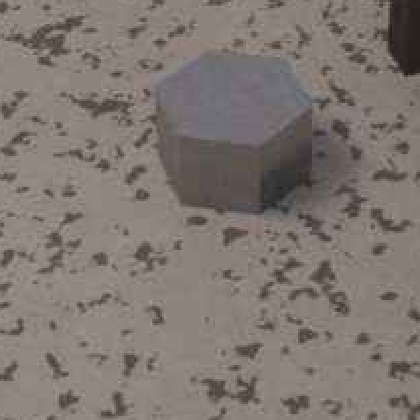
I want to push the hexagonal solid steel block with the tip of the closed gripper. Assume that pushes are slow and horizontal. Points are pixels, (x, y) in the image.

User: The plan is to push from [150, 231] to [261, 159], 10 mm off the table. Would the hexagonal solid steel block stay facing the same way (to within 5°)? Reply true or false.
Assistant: false
